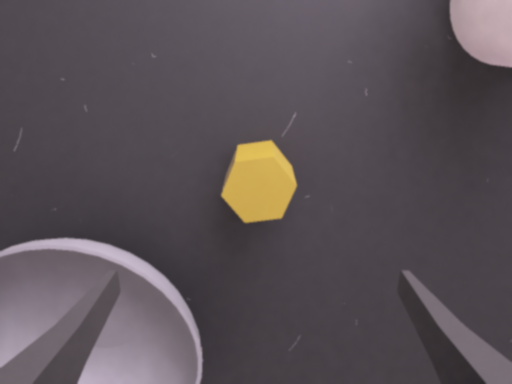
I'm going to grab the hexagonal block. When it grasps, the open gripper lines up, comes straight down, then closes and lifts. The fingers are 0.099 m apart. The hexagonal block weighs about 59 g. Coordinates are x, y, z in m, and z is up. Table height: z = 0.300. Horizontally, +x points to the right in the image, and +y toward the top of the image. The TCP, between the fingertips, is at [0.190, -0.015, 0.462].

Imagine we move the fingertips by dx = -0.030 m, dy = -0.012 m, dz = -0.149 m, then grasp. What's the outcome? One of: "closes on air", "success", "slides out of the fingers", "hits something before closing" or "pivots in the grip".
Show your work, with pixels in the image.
Open fingertips: [146, 174] and [285, 174]
Their height above the table: 0.013 m
Way in: a finger hits the hexagonal block at [287, 194].
Answer: hits something before closing

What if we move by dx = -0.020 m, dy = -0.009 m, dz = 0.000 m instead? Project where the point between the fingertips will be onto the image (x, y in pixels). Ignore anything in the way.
[204, 302]

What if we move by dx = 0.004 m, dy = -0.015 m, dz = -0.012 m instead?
[269, 295]

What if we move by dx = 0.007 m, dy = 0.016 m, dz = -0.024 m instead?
[277, 212]

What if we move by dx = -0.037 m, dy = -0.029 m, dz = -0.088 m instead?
[195, 237]
